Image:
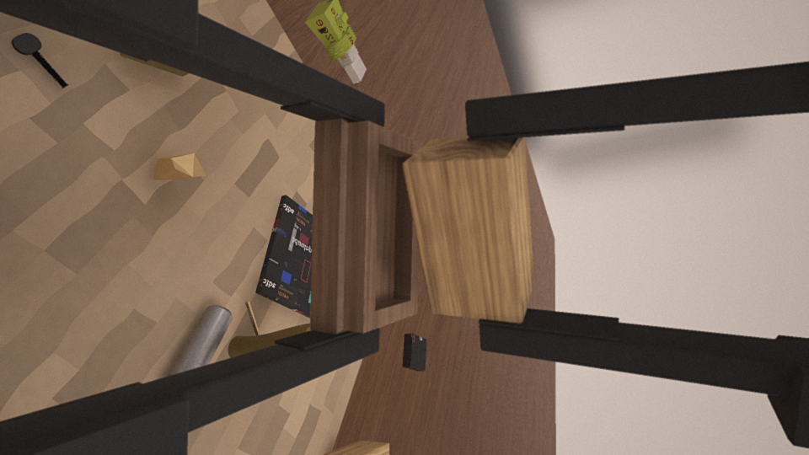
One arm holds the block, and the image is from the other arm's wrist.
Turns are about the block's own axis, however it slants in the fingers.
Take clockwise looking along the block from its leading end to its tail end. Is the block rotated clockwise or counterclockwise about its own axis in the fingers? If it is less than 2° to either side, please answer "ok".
Clockwise
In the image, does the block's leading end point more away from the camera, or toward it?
Away
